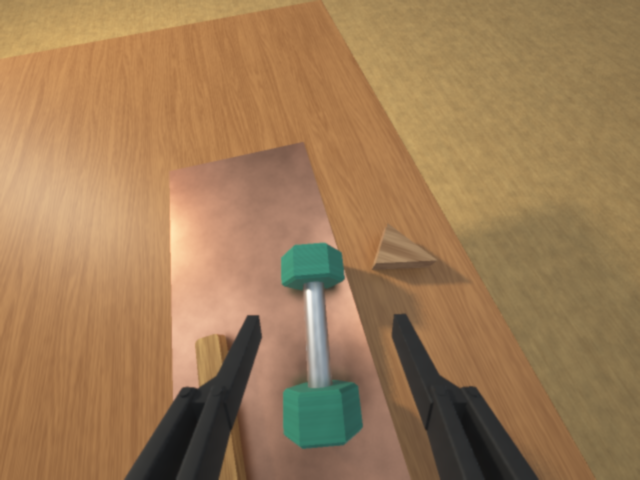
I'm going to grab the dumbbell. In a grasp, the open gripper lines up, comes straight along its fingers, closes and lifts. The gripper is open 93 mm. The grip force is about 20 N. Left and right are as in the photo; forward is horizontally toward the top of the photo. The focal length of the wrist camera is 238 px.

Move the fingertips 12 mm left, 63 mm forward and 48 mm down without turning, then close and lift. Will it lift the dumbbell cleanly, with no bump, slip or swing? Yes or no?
No

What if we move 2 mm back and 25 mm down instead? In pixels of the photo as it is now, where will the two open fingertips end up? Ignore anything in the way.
[268, 331] and [384, 330]

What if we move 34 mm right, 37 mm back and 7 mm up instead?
[307, 389] and [459, 389]
